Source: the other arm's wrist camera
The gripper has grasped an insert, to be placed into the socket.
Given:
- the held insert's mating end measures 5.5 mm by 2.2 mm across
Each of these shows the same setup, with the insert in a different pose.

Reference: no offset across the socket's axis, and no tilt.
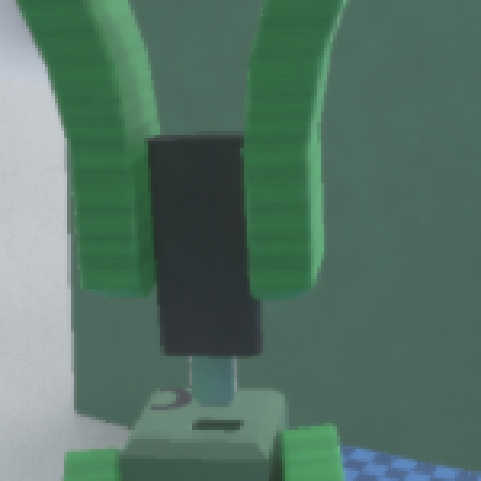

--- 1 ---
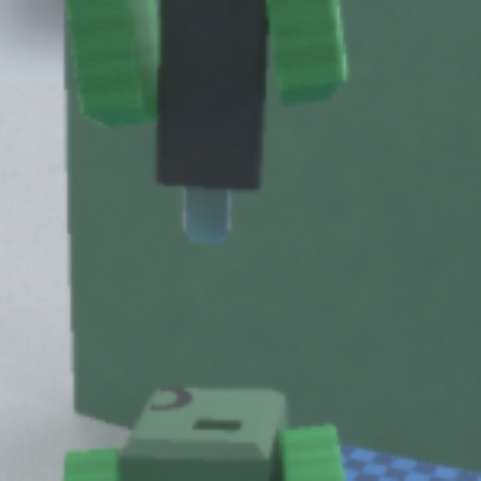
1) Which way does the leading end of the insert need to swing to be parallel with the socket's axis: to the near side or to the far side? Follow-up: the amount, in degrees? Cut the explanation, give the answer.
5.4° to the near side
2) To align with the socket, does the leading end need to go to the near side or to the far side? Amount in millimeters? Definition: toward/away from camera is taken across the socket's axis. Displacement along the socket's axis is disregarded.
0.3 mm to the near side
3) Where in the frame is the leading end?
[205, 241]
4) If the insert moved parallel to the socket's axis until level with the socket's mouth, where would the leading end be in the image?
[217, 423]

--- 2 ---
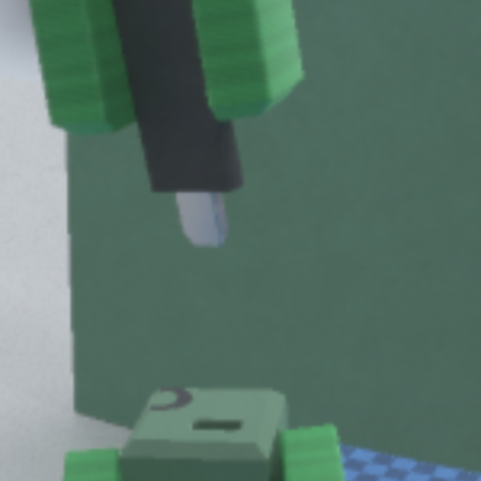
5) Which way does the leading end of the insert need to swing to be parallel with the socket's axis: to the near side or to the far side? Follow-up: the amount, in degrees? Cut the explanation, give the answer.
3.6° to the near side
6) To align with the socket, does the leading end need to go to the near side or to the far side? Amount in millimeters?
1.9 mm to the near side
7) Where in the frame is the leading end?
[208, 243]
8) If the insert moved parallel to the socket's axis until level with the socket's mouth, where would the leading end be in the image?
[219, 418]
